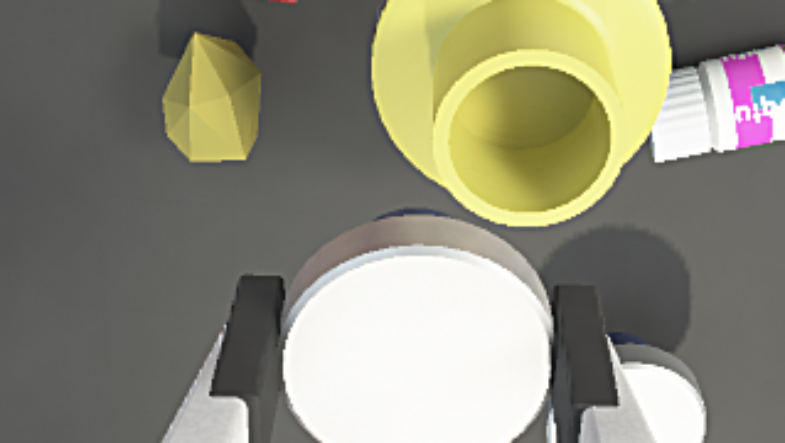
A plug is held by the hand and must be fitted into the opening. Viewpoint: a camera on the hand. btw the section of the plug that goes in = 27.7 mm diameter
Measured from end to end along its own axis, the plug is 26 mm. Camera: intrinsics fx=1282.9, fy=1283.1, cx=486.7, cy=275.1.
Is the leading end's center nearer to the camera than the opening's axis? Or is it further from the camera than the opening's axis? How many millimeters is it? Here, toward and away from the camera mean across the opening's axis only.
Further, 6 mm

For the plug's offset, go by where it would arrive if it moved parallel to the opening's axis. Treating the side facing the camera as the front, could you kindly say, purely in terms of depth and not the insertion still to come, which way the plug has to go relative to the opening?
Toward the front

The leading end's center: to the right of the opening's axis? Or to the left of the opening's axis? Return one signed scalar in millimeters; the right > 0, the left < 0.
-20

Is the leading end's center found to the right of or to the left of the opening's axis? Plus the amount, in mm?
Left, 20 mm
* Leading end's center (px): (415, 267)
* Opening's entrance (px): (530, 141)
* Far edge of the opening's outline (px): (531, 213)
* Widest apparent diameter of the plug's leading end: 137 px
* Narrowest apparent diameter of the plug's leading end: 115 px
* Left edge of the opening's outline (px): (448, 145)
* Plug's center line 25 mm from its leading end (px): (417, 363)
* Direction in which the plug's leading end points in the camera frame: [-0.06, -0.54, 0.84]
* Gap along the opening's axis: 30 mm
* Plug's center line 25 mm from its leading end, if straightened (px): (411, 361)
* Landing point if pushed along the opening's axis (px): (418, 178)
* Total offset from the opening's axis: 21 mm
